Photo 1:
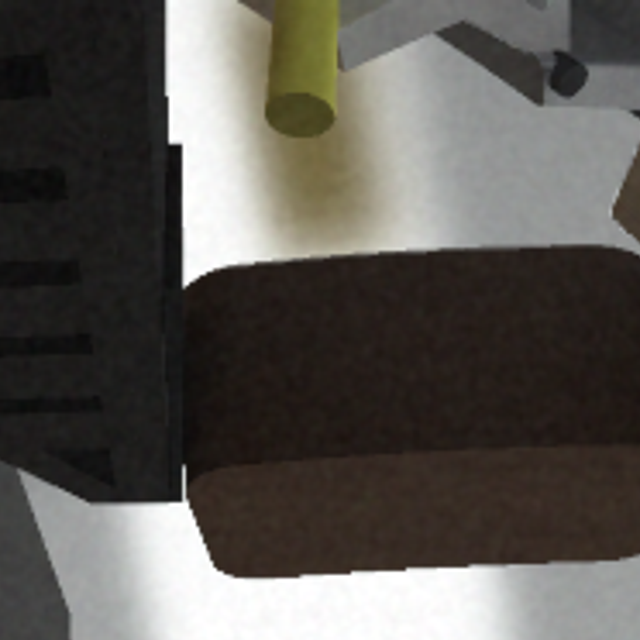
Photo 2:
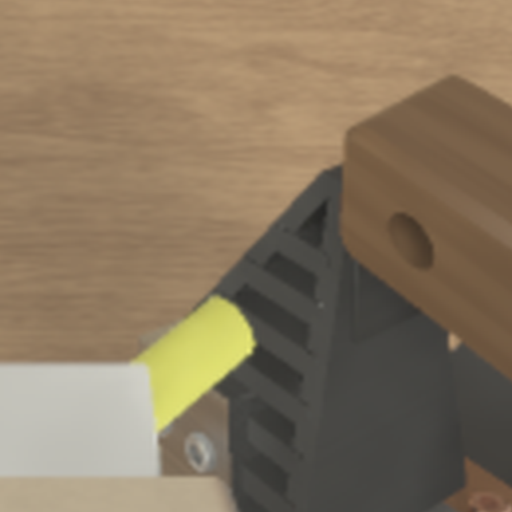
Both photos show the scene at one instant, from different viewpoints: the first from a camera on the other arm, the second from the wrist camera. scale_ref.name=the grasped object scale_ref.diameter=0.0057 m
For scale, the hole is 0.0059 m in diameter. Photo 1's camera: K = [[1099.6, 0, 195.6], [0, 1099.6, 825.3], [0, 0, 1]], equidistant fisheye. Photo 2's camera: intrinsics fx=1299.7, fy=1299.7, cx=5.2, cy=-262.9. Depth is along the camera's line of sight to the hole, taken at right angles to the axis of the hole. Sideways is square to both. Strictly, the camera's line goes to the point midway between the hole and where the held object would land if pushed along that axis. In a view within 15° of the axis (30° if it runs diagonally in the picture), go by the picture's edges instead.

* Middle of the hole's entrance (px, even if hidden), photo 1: (344, 320)
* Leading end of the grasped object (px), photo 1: (299, 115)
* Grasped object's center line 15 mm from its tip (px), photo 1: (306, 3)
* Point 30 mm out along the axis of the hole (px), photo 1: (310, 51)
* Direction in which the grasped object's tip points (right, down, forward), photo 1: [-0.09, 0.99, -0.11]
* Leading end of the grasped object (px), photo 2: (229, 325)
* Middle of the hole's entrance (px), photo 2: (410, 240)
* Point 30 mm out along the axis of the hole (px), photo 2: (179, 382)
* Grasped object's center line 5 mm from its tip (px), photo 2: (192, 356)
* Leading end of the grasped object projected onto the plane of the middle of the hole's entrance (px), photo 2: (399, 224)
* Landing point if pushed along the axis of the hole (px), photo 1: (322, 329)
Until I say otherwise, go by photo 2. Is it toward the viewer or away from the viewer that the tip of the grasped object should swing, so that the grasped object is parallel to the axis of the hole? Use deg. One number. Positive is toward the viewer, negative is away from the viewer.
2.4
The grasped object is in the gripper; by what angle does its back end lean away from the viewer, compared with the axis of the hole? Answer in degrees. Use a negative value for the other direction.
-2.4
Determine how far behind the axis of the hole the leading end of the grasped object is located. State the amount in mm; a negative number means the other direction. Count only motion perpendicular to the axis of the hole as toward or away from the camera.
0.2
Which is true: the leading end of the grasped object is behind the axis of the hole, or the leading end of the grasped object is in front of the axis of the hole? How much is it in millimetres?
Behind, 0.2 mm
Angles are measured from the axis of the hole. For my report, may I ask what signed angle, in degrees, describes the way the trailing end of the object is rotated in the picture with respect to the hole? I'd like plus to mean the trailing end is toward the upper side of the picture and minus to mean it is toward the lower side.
-7.0°
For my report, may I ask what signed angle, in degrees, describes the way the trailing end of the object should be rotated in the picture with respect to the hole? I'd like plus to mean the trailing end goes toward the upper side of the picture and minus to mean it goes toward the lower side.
+7.0°
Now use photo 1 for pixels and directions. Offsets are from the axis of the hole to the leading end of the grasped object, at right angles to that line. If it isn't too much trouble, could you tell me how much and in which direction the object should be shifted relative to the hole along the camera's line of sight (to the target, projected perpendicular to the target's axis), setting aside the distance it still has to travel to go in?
0.9 mm toward the camera
